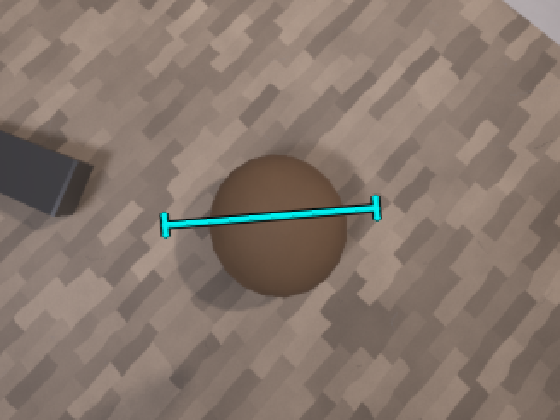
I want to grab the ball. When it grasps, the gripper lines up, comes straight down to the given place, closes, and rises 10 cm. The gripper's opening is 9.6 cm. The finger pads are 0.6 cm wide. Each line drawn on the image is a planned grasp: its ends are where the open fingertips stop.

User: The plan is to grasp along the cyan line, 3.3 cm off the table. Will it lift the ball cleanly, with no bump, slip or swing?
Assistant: Yes
